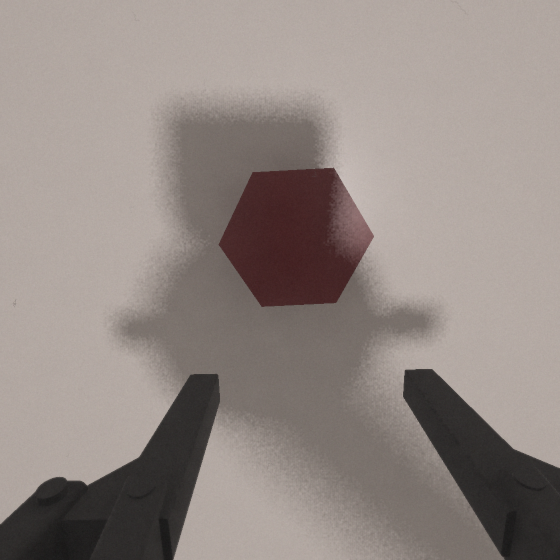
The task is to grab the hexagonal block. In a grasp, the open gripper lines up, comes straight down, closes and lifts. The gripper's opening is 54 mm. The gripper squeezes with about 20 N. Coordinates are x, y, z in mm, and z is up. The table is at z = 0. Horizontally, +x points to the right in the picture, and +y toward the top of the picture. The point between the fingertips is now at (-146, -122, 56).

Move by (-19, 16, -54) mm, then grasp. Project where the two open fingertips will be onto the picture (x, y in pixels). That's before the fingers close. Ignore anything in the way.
(194, 287) and (319, 284)

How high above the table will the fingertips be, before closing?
2 mm

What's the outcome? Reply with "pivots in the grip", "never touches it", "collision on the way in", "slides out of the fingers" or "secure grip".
collision on the way in

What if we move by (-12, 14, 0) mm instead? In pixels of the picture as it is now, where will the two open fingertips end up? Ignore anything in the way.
(176, 343) and (366, 338)

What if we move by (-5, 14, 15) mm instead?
(186, 369) and (409, 364)

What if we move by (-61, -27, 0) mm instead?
(27, 465) and (200, 461)

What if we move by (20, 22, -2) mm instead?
(286, 314) and (476, 310)

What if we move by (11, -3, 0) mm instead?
(255, 398) and (438, 394)
